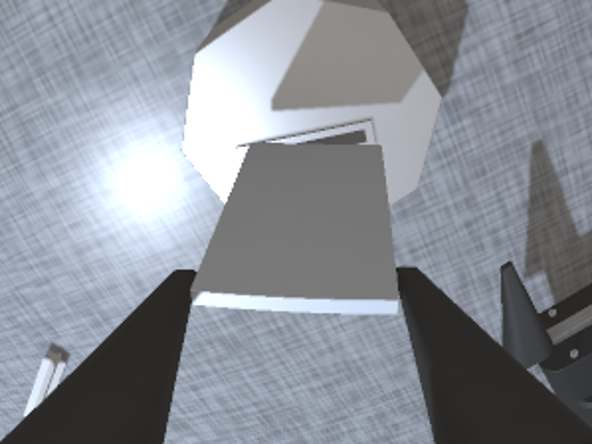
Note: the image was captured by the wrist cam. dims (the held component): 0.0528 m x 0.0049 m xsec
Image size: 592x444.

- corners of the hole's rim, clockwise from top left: (244, 153), (364, 129), (367, 141), (247, 165)
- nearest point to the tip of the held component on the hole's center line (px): (306, 166)
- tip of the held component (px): (315, 149)
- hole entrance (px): (305, 148)
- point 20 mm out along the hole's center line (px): (306, 167)
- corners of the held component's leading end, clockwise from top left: (250, 142), (381, 145), (381, 156), (251, 153)
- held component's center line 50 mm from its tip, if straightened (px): (322, 209)
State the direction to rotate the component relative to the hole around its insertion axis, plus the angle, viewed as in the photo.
counterclockwise, 11.5°
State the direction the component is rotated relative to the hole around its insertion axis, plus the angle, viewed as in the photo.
clockwise, 11.5°
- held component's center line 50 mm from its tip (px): (306, 212)
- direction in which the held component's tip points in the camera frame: [0.08, -0.29, 0.96]
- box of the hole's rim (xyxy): [244, 129, 367, 165]
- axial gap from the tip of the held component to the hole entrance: 19.7 mm
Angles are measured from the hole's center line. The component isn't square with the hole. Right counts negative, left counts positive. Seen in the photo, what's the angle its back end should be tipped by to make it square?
-5.7°
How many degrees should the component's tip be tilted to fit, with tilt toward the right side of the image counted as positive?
-5.7°
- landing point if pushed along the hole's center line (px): (313, 131)
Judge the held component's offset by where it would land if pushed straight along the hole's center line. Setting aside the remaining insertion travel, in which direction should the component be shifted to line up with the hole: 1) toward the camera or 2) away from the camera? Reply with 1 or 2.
2
